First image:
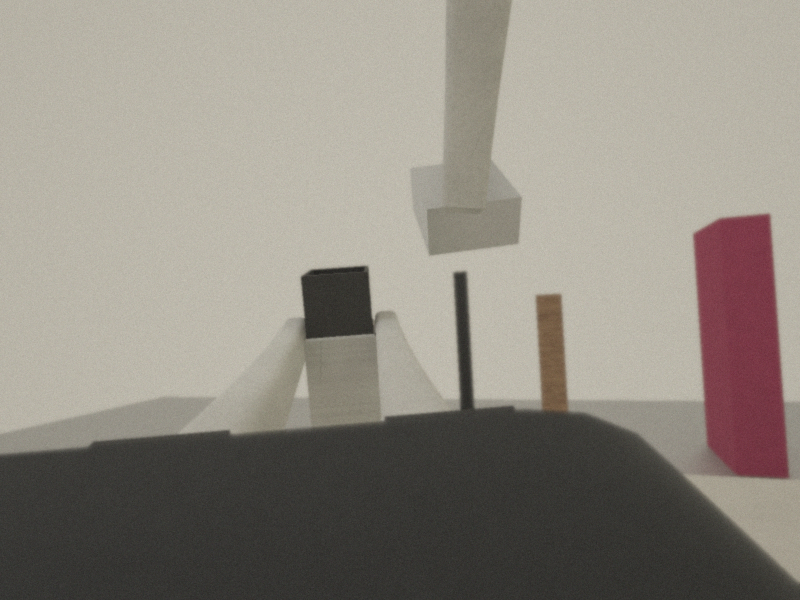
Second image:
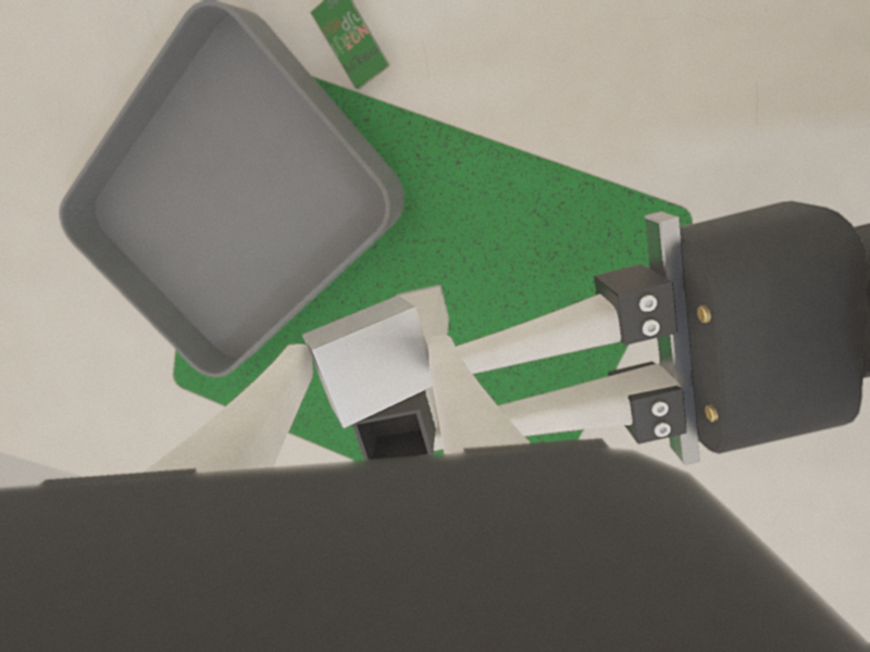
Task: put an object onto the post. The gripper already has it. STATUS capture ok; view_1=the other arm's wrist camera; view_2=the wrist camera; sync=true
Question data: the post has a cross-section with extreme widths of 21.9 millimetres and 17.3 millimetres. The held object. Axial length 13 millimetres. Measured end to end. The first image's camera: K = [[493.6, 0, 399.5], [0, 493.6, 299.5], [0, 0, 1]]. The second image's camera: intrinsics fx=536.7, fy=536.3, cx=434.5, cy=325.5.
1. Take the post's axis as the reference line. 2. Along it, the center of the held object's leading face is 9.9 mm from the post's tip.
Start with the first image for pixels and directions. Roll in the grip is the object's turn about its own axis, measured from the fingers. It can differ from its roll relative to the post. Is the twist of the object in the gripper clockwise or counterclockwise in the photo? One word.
counterclockwise
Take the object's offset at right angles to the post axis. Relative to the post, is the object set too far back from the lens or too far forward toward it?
Too far forward toward the lens, 1.2 mm.
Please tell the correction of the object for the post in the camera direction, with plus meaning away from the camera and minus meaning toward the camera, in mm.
+1.2 mm
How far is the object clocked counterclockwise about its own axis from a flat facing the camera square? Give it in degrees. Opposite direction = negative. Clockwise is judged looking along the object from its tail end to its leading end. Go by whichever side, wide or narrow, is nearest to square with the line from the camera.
13
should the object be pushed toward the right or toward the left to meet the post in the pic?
toward the left
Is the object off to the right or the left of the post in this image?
The right
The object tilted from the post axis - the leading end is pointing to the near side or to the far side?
Far side
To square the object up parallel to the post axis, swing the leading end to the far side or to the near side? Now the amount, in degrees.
27° to the near side
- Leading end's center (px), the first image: (461, 225)
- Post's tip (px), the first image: (337, 270)
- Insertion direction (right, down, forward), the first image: [0.07, 0.99, 0.15]
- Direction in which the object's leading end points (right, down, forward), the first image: [0.08, 0.81, 0.58]
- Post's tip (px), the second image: (392, 439)
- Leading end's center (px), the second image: (364, 351)
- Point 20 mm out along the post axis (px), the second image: (383, 480)
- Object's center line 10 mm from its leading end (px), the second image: (376, 363)
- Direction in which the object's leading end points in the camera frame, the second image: [-0.40, -0.28, 0.87]
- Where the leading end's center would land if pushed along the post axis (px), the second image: (370, 337)
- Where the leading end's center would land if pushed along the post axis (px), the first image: (463, 262)
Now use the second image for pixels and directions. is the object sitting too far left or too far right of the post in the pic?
too far left
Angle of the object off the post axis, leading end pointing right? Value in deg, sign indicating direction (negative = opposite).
-24
